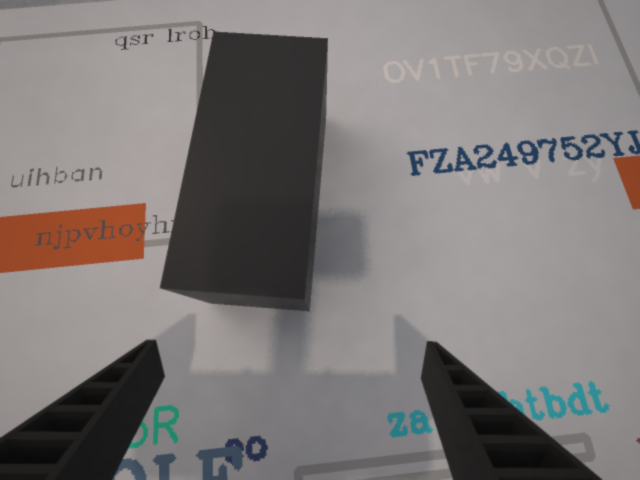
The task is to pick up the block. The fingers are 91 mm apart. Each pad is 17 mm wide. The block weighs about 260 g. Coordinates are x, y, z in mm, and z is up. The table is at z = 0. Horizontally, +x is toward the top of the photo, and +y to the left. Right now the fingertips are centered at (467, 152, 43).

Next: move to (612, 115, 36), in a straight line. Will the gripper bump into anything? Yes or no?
Yes

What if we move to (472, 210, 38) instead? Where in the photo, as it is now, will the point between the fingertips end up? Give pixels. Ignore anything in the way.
(132, 342)
